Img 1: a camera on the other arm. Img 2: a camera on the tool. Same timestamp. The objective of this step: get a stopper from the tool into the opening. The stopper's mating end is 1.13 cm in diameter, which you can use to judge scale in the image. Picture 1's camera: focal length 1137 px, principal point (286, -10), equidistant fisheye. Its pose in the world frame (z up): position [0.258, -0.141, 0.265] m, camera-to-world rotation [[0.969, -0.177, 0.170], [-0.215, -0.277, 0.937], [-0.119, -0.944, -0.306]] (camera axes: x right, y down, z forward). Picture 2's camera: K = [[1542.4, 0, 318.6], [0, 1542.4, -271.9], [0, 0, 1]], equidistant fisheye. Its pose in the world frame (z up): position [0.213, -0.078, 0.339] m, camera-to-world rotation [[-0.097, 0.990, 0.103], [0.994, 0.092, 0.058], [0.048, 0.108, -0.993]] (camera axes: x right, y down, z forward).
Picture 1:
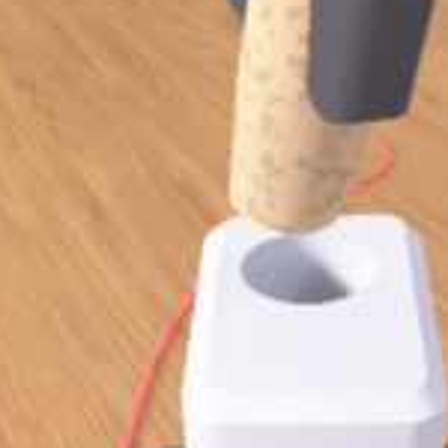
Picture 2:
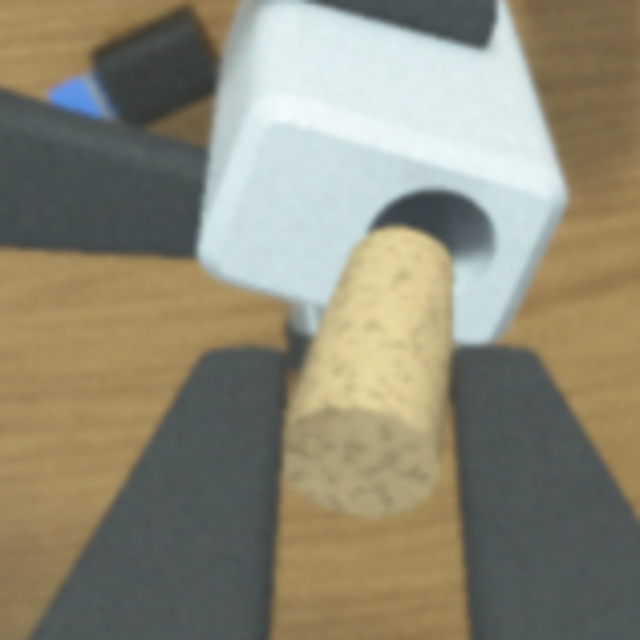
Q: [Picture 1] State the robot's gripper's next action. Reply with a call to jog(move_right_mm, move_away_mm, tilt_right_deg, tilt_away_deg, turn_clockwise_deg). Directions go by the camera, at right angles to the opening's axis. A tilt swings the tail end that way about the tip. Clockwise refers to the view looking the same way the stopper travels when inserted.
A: jog(1.8, 4.1, -11, 8, 0)
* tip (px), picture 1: (285, 199)
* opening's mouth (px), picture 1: (307, 266)
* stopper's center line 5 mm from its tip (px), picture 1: (296, 149)
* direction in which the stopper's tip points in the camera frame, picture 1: [-0.17, 0.88, 0.43]
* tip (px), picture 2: (400, 271)
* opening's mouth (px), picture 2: (430, 245)
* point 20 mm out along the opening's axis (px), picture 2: (448, 371)
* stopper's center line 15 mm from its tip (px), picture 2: (374, 391)
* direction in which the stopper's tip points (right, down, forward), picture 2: [0.18, -0.33, 0.93]
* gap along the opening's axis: 9 mm
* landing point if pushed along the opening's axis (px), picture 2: (394, 217)
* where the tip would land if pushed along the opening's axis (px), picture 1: (287, 292)
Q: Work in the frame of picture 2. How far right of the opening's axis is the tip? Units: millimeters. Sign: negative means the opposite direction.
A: -3
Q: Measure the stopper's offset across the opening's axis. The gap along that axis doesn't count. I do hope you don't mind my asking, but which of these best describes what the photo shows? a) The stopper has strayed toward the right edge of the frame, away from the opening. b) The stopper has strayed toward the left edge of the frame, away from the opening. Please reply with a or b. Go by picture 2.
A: b
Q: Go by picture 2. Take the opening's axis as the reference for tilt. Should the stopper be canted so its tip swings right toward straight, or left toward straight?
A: Left
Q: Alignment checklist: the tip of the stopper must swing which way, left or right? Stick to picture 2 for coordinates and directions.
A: left
